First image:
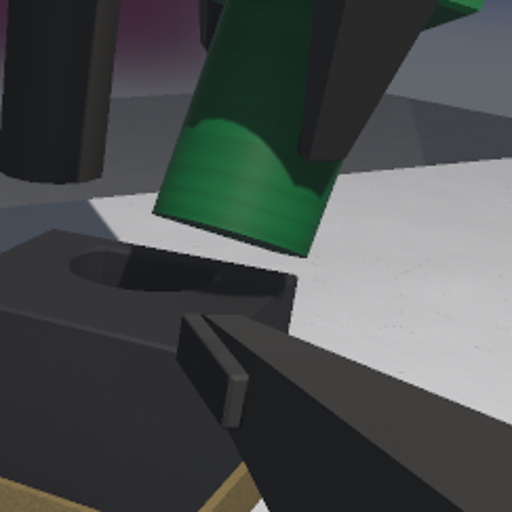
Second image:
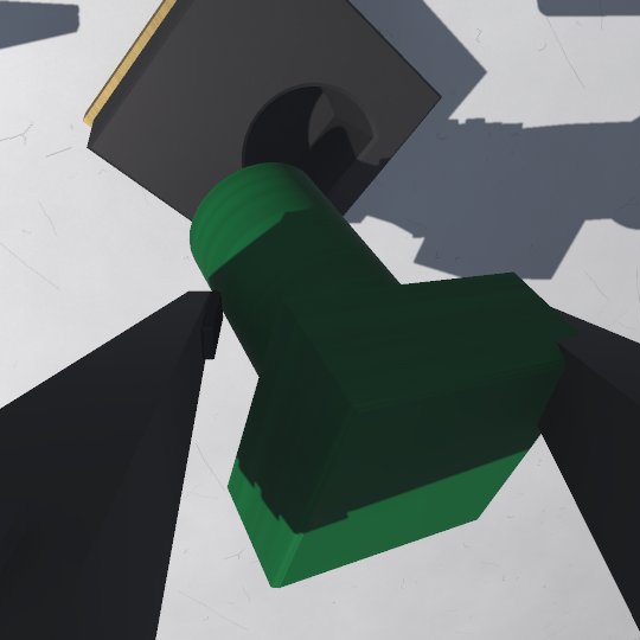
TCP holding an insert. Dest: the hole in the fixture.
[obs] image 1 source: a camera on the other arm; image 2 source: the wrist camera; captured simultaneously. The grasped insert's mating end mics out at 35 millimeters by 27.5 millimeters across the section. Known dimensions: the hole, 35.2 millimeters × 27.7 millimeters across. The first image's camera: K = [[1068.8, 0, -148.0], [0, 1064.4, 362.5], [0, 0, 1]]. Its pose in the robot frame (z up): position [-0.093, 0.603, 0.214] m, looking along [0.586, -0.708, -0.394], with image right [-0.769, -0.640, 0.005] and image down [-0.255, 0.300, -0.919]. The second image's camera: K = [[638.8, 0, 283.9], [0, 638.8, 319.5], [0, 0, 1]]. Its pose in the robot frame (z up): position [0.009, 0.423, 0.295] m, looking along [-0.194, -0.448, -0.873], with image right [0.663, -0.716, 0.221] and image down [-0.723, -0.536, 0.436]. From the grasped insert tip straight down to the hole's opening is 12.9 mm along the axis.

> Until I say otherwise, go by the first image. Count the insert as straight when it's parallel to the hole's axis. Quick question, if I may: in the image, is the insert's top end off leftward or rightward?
It is off 12° rightward.
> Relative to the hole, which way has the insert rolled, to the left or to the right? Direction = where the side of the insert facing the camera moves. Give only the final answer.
right
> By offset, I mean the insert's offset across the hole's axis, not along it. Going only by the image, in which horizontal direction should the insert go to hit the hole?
Leftward
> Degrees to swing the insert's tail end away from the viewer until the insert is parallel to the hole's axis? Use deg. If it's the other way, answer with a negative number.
-18
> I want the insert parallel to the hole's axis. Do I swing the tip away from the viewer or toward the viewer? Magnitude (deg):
18° away
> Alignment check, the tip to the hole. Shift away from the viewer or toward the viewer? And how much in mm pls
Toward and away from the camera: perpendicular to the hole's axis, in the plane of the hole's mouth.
11.4 mm away
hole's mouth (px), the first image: (141, 266)
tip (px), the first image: (227, 235)
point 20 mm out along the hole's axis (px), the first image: (150, 186)
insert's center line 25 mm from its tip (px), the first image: (266, 127)
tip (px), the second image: (257, 226)
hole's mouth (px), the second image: (312, 158)
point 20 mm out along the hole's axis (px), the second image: (334, 176)
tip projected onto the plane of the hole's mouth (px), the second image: (248, 211)
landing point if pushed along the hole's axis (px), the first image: (219, 289)
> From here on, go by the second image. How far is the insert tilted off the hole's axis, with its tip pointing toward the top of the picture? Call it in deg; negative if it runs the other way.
17
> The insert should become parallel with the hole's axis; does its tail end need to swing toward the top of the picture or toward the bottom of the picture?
up
